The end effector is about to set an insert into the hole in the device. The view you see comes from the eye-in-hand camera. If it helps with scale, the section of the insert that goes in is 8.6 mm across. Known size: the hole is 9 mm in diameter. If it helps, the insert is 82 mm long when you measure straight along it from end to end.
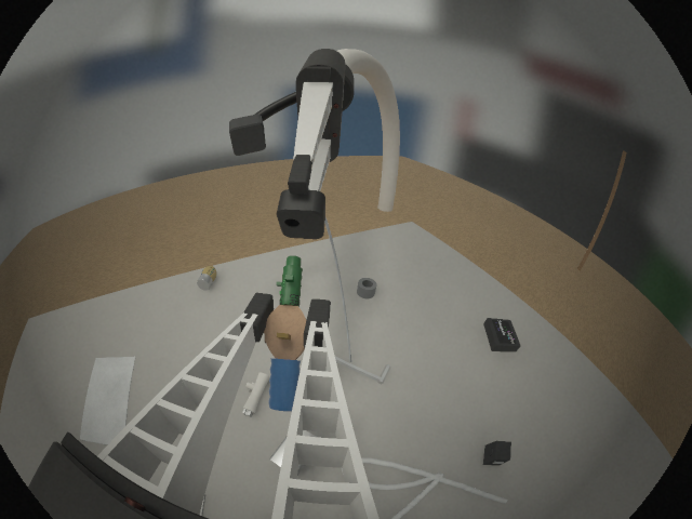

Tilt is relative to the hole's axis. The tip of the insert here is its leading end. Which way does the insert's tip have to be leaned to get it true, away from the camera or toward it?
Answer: Toward
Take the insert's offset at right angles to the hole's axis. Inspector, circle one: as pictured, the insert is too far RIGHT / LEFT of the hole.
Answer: Right
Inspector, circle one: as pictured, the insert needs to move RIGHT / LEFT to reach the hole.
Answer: Left
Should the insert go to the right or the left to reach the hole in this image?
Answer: The left
